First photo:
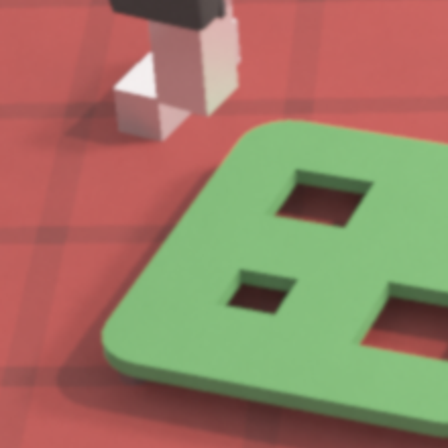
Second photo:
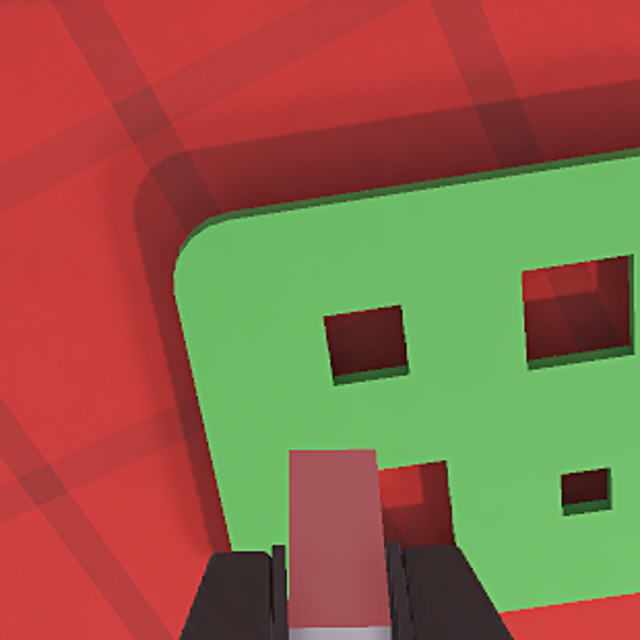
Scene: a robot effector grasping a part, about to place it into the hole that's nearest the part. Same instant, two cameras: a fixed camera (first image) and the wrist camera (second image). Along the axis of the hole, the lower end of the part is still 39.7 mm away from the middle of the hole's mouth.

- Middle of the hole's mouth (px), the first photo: (257, 291)
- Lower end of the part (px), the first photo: (197, 94)
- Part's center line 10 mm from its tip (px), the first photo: (192, 38)
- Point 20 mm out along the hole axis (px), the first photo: (248, 187)
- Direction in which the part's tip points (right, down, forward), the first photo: [0.05, 0.77, 0.63]
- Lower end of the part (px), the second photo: (332, 485)
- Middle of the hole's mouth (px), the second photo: (366, 346)
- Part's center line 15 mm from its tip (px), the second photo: (336, 571)
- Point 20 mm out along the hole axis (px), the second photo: (378, 421)
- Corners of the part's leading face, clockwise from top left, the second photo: (289, 450), (375, 449), (374, 519), (291, 521)
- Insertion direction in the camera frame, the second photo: [-0.05, -0.58, 0.82]
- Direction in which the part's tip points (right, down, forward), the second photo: [-0.02, -0.60, 0.80]
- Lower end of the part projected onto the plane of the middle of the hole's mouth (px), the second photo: (317, 321)
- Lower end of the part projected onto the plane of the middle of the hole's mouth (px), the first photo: (216, 307)

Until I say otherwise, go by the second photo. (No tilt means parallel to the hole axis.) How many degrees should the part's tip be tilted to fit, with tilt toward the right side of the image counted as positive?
-2°

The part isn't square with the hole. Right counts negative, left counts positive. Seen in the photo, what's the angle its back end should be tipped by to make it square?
-2°

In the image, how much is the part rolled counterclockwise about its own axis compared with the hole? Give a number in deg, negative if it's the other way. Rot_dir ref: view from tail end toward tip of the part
-8

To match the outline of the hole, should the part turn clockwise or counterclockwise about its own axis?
Counterclockwise

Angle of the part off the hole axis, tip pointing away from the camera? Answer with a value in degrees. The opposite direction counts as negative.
-1

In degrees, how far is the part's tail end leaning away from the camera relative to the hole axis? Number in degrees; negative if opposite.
1

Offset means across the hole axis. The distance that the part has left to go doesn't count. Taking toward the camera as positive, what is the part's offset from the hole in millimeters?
4 mm

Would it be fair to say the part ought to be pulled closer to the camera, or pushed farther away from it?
pushed

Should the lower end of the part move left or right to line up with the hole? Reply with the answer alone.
Right
